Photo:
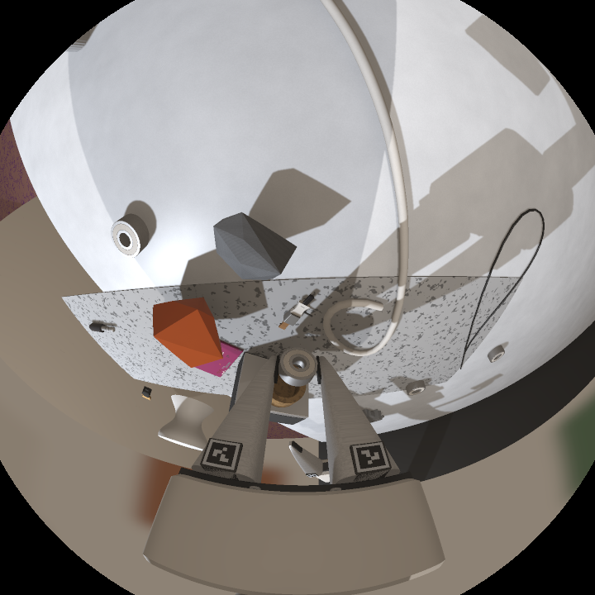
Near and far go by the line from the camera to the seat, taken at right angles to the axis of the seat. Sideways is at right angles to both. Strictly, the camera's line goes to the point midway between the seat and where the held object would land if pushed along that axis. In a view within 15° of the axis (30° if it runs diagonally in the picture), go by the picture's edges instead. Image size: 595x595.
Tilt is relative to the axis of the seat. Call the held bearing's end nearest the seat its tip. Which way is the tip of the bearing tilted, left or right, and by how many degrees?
Right, 11 degrees
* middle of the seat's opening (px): (284, 380)
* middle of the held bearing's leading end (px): (296, 370)
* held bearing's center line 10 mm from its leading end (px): (298, 364)
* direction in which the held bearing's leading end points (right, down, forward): [-0.22, 0.74, 0.63]
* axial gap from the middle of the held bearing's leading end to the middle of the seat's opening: 25.0 mm
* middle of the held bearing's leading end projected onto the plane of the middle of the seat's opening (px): (284, 380)
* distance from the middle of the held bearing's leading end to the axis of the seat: 0.1 mm
